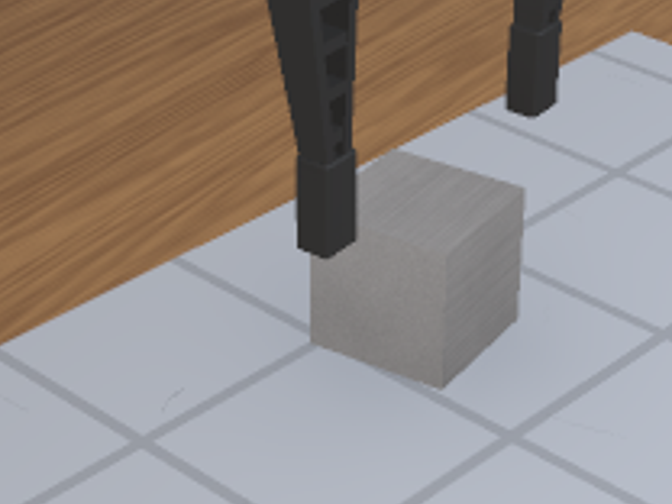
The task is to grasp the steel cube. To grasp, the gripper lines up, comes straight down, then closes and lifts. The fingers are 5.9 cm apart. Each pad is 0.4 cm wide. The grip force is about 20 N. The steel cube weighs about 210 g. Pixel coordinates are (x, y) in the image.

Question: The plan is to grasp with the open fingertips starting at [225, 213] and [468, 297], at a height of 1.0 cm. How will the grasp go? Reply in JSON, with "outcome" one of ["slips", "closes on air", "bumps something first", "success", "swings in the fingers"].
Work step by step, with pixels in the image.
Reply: Way in: a finger hits the steel cube at [467, 217].
Answer: {"outcome": "bumps something first"}
